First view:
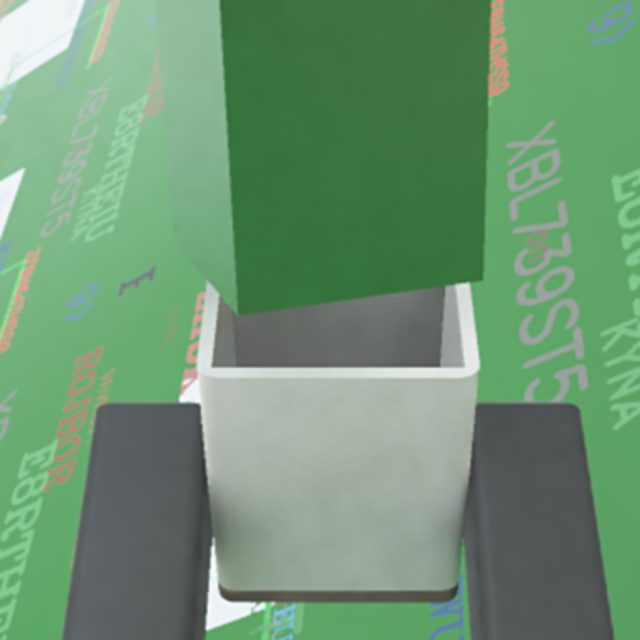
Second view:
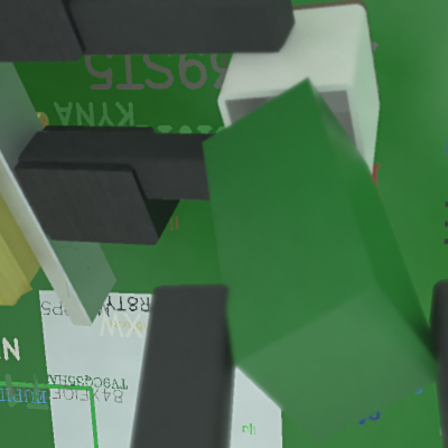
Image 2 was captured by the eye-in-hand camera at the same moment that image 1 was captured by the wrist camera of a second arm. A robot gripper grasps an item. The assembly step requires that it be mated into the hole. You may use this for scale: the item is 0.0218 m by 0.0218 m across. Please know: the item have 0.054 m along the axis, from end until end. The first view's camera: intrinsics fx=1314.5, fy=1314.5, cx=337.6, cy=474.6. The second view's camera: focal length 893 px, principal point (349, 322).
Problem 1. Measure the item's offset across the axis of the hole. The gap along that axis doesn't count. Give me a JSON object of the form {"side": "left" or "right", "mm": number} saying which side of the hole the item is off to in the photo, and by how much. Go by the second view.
{"side": "left", "mm": 1.4}
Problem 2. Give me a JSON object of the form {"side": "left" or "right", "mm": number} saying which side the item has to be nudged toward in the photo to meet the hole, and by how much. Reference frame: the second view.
{"side": "right", "mm": 1.4}
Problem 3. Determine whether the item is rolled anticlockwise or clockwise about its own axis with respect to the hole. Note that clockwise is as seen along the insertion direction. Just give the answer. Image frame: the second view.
anticlockwise
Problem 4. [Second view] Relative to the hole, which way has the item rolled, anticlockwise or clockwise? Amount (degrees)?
20° anticlockwise
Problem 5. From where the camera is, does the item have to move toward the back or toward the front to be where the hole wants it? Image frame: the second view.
back
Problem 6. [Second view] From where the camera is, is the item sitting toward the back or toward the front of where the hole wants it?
front
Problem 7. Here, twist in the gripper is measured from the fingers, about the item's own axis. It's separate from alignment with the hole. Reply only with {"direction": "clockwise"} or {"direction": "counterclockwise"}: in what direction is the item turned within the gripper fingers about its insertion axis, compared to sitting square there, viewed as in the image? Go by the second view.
{"direction": "counterclockwise"}
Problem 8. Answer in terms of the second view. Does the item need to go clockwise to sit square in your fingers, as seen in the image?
Yes
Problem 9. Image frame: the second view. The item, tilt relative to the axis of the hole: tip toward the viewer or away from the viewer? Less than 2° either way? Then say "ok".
away
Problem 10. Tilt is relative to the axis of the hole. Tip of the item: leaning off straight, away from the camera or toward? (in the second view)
Away
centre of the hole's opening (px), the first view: (338, 293)
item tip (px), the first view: (321, 260)
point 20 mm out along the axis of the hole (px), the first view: (338, 94)
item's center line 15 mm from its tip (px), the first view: (316, 90)
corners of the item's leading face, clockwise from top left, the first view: (174, 242), (388, 216), (483, 280), (238, 315)
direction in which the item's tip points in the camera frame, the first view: [0.02, 0.89, 0.45]
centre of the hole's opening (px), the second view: (296, 146)
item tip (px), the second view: (287, 153)
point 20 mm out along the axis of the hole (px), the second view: (282, 217)
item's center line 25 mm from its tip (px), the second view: (310, 239)
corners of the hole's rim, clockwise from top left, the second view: (224, 100), (346, 89), (364, 189), (252, 196)
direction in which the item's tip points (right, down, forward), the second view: [-0.19, -0.68, 0.71]
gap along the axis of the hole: 0.0042 m
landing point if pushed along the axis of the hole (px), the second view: (290, 139)
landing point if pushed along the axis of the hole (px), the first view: (321, 299)
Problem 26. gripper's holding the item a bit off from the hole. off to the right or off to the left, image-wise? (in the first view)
to the left
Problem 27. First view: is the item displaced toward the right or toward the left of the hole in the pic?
toward the left
